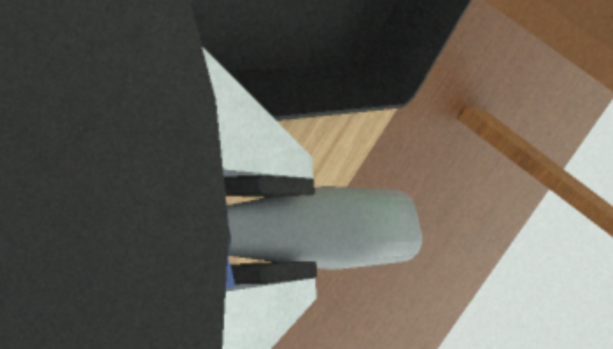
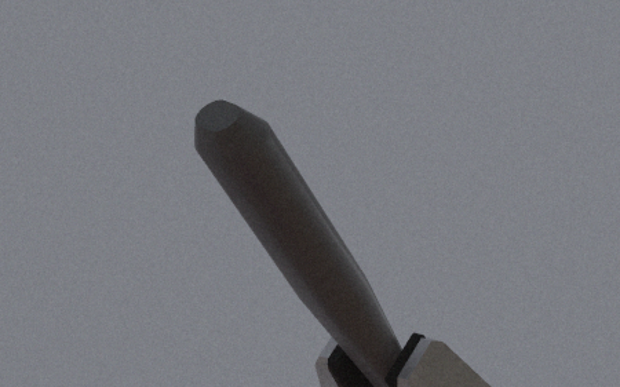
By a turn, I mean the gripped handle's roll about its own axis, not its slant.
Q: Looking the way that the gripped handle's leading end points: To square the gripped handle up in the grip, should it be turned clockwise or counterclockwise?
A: Clockwise
